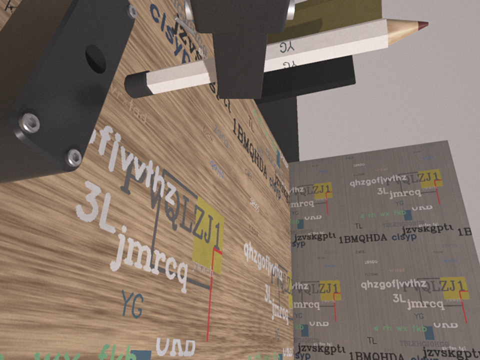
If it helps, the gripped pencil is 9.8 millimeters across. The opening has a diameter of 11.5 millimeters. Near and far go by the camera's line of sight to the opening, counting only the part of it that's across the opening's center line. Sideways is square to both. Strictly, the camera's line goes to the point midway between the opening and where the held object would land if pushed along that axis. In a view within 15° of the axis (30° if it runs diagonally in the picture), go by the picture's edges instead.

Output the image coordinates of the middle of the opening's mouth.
(96, 59)
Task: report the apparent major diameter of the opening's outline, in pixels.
32
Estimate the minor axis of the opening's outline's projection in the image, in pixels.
17
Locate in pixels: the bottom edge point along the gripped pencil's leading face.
(133, 96)
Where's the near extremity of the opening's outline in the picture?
(87, 61)
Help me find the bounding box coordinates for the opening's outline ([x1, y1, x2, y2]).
[85, 44, 106, 73]
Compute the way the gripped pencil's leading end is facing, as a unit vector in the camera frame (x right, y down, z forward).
[-0.94, 0.09, 0.34]
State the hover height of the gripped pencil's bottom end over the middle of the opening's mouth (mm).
7.5
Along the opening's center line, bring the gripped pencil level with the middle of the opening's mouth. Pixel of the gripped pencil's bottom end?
(115, 90)
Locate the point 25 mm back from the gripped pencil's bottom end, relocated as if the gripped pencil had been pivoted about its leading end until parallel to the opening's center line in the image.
(182, 73)
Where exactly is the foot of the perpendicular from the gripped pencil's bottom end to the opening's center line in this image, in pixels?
(111, 54)
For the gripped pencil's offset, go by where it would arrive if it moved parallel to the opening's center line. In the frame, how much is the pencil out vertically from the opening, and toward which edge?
13.8 mm, toward the bottom edge
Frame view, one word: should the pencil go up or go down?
up
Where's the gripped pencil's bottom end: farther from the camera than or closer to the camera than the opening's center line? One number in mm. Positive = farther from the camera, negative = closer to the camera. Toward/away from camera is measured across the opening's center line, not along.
4.7
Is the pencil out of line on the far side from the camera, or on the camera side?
On the far side from the camera, 4.7 mm.
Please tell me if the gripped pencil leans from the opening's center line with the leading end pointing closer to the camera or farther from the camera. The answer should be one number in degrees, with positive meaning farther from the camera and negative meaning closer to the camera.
1.3
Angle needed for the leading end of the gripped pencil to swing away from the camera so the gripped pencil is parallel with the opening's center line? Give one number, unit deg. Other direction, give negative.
-1.3
